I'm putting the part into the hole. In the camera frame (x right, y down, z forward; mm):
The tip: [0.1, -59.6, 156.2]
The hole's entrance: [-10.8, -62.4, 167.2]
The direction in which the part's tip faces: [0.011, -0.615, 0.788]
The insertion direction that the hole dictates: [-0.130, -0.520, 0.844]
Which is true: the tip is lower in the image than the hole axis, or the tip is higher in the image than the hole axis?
Higher
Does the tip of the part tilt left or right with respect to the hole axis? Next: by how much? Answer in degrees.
Right, 8 deg
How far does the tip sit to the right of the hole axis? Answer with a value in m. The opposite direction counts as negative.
0.0094
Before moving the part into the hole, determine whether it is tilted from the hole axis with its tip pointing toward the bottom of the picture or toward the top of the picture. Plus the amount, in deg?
Up, 6 deg
